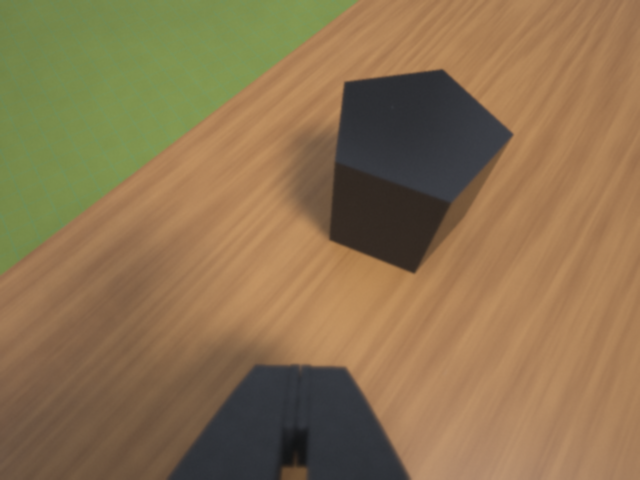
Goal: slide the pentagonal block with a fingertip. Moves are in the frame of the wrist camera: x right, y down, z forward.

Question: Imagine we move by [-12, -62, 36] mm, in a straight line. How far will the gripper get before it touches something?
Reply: All the way

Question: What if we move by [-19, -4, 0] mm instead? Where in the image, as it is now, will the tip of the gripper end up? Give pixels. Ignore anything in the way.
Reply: [210, 361]

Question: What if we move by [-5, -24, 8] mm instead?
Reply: [282, 263]

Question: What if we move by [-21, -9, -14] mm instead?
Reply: [179, 360]

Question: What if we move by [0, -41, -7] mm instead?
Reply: [298, 183]

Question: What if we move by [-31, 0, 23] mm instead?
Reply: [188, 351]
